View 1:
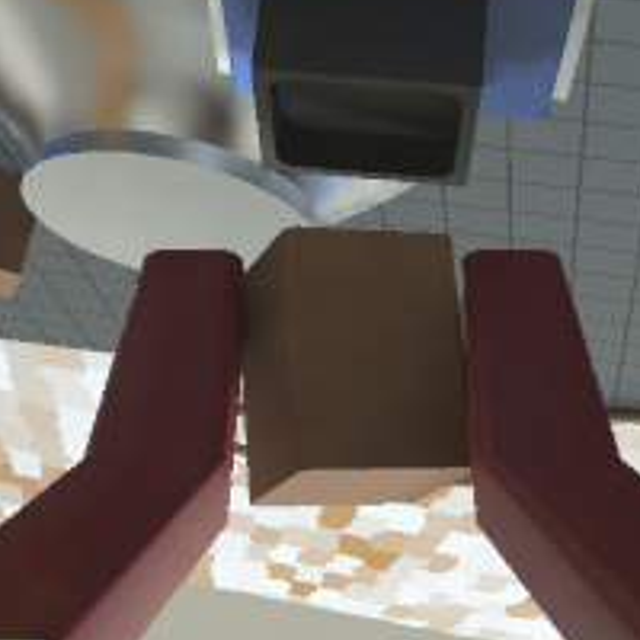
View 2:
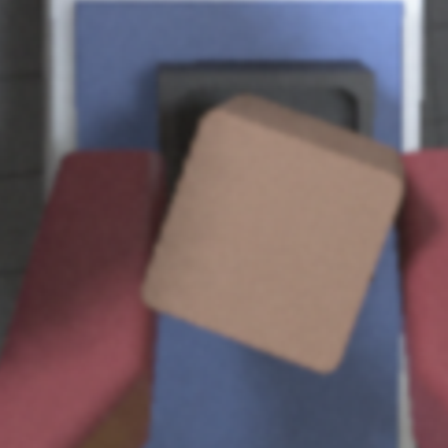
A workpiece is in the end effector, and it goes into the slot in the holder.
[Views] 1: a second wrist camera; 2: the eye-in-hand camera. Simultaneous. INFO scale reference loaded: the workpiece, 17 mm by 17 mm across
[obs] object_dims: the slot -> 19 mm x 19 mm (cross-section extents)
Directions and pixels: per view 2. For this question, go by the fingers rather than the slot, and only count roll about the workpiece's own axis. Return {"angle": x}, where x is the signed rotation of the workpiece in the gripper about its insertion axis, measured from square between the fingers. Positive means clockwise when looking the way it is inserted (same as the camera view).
{"angle": 20.0}
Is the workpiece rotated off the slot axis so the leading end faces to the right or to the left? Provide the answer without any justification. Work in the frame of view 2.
right
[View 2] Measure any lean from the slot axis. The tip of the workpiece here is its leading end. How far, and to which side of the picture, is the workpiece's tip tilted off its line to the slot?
9.8° to the right
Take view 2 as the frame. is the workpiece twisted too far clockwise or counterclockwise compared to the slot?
clockwise
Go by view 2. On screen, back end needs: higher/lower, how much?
Lower, 3.8°
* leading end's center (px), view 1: [341, 259]
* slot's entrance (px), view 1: [365, 131]
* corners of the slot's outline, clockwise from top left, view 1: [267, 77], [464, 93], [452, 179], [276, 164]
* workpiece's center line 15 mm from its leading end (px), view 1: [354, 411]
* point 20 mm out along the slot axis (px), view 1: [346, 315]
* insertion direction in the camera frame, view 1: [0.09, -0.89, 0.44]
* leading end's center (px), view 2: [291, 205]
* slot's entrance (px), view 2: [267, 178]
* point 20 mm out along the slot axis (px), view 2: [286, 218]
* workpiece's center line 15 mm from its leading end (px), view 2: [278, 228]
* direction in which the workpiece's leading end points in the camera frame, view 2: [0.08, -0.03, 1.00]
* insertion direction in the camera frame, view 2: [-0.09, -0.10, 0.99]
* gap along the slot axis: 14 mm
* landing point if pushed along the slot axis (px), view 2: [277, 178]
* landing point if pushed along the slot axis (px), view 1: [354, 130]
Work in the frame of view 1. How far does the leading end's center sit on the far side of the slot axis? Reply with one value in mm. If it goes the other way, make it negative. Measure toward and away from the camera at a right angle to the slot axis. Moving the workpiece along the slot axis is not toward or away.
0
